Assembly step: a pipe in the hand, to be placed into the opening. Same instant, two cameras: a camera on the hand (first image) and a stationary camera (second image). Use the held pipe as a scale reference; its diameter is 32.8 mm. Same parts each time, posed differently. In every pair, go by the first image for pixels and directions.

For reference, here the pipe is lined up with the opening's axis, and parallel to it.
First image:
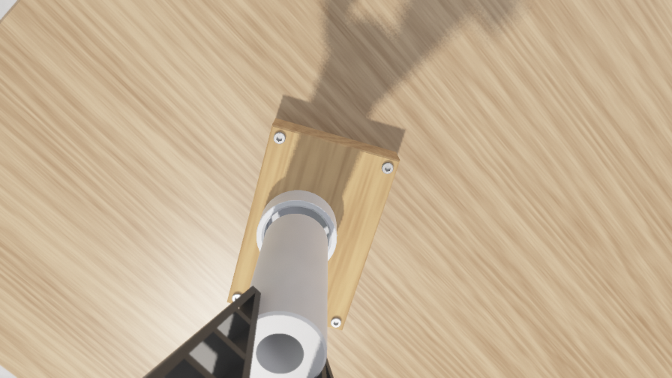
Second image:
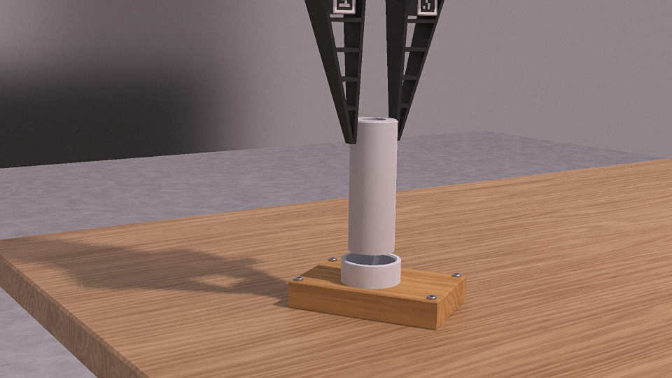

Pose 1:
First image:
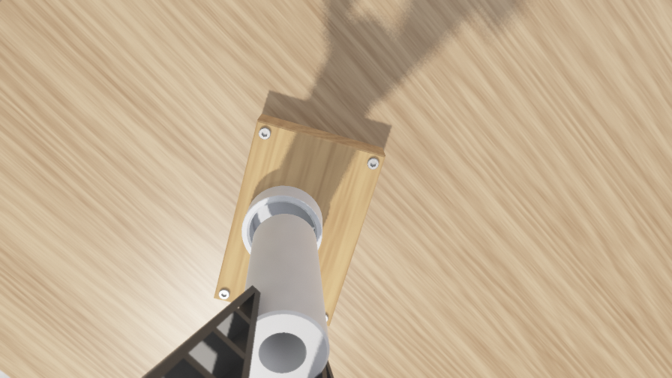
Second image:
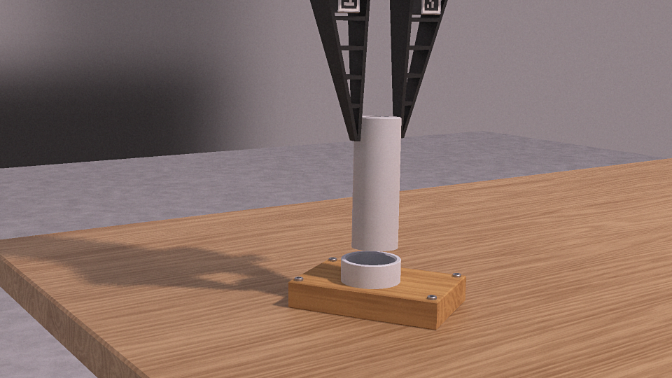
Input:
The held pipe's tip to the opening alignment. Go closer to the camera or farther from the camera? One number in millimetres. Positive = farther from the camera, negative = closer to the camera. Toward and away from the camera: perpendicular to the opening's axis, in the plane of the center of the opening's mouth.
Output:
-1.8
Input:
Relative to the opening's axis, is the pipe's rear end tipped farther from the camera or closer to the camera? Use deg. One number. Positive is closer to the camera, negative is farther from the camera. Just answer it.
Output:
1
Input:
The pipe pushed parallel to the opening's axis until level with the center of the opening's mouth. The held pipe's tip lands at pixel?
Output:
[285, 237]
